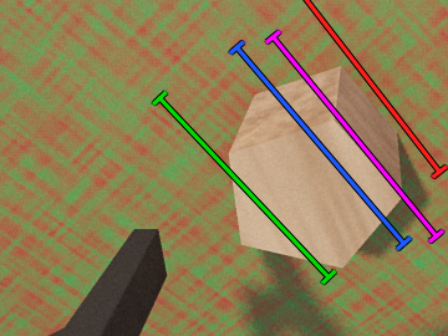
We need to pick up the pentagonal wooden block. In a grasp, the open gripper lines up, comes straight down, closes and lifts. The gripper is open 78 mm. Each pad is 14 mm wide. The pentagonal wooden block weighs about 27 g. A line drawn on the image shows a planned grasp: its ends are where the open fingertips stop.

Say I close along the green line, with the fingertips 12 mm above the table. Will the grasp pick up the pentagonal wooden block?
No
